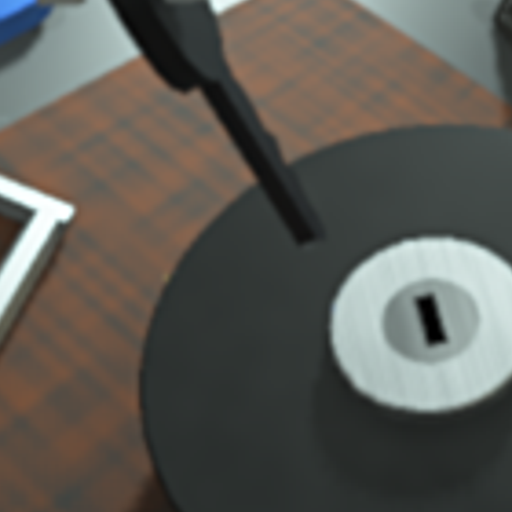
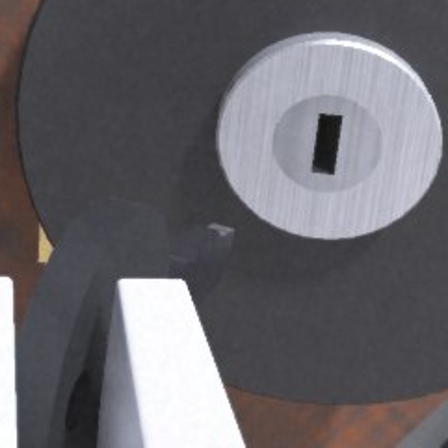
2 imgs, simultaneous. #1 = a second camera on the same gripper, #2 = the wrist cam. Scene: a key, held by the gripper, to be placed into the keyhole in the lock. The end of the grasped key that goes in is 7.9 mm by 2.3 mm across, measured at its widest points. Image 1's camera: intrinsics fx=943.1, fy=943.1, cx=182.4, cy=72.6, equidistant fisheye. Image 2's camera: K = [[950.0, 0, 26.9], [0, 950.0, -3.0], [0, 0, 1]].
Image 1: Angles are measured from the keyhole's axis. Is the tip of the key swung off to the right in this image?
Yes.
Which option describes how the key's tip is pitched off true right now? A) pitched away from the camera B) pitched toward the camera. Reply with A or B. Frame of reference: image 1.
B
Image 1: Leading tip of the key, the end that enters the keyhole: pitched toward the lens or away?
Toward the lens
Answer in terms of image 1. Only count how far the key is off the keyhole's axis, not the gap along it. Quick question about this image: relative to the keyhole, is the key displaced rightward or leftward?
It's displaced leftward.
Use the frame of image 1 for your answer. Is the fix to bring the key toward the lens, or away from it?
Away from the lens, 2.4 mm.
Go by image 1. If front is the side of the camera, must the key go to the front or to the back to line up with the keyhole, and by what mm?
To the back, 2.4 mm.
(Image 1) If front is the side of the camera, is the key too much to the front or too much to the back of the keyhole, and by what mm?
Too much to the front, 2.4 mm.
